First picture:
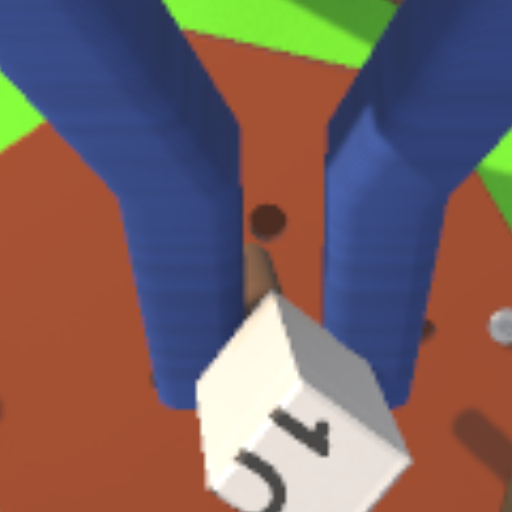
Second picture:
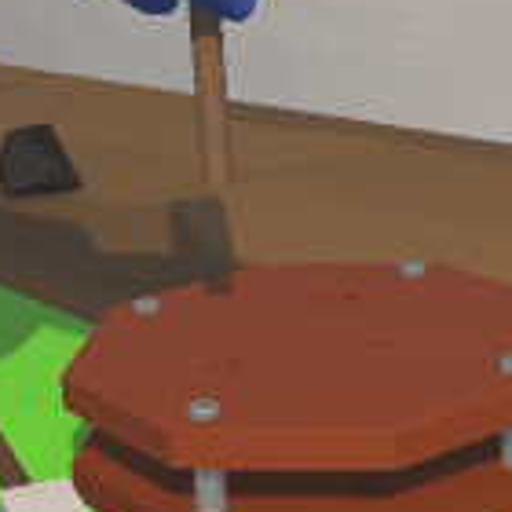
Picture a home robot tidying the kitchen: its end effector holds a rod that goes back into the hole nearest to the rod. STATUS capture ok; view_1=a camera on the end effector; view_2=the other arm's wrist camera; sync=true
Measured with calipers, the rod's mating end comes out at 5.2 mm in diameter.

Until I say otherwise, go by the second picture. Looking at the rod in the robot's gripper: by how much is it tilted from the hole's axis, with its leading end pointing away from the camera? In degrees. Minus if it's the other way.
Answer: -7.3
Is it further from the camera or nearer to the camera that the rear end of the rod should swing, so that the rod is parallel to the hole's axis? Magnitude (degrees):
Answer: 7.3° nearer
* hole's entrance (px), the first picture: (268, 223)
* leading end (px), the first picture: (250, 264)
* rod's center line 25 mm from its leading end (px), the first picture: (267, 321)
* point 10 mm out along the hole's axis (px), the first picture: (267, 233)
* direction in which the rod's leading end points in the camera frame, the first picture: [-0.12, -0.42, 0.90]
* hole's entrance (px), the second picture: (223, 366)
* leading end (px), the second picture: (218, 183)
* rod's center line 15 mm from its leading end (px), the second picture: (211, 91)
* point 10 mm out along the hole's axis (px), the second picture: (219, 311)
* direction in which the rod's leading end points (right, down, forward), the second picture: [0.08, 0.96, 0.28]
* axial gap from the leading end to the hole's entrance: 3.2 cm
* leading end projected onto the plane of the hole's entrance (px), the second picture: (232, 367)
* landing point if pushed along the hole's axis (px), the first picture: (256, 227)
